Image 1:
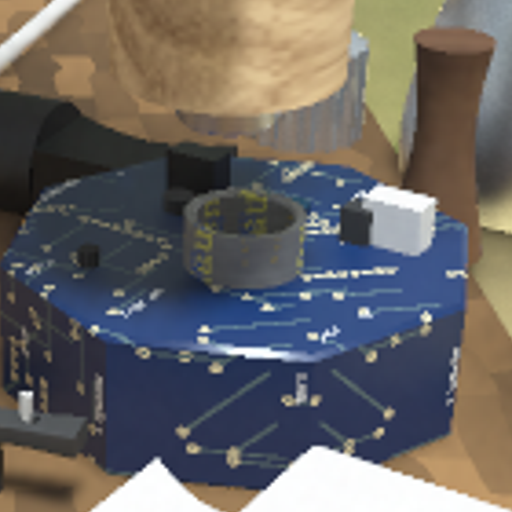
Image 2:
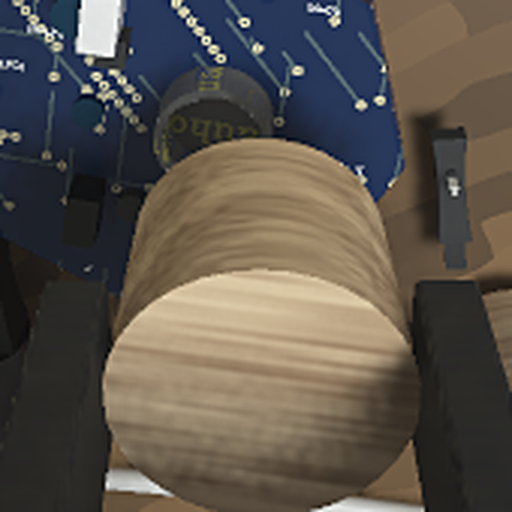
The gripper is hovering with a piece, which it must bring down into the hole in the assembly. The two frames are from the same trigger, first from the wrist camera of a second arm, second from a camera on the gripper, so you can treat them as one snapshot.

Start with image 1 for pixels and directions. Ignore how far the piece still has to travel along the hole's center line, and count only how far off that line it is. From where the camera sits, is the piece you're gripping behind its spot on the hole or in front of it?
In front
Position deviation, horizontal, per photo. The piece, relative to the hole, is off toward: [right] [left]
Left
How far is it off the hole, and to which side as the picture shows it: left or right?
3.4 mm to the left
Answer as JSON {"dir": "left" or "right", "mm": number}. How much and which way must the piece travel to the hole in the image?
{"dir": "right", "mm": 3.4}
